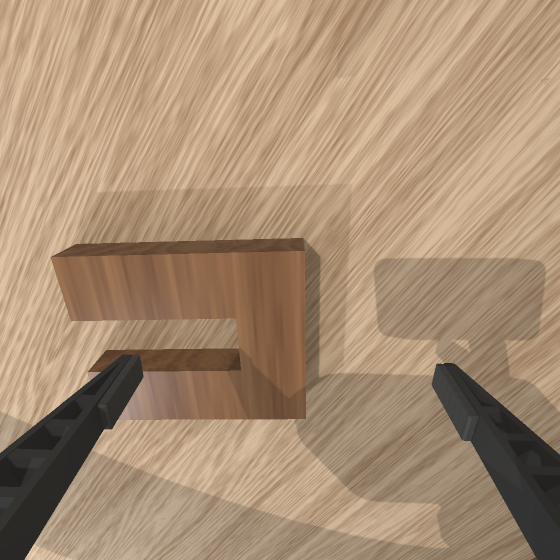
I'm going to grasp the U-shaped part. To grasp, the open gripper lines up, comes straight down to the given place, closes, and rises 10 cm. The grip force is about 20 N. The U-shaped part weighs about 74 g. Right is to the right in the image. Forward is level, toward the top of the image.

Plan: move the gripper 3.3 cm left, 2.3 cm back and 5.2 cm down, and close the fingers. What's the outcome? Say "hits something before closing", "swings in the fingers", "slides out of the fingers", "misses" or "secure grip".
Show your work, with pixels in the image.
Open fingertips: (125, 335) and (310, 339)
Their height above the table: 1.0 cm
Way in: clear.
The fingers overlap it by 0.8 cm from their tips.
Width at the pads: 2.9 cm
Once gripped, the pads press on it head-on.
Weight: about 74 g
Center of mass: (205, 335), 3.2 cm horizontally from the middle of where it's gripped
The pads can hold that.
Answer: secure grip

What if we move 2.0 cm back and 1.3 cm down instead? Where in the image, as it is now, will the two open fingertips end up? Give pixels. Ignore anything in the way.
(165, 390) and (408, 397)

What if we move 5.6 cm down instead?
(191, 288) and (385, 292)

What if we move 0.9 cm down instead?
(153, 347) and (422, 354)
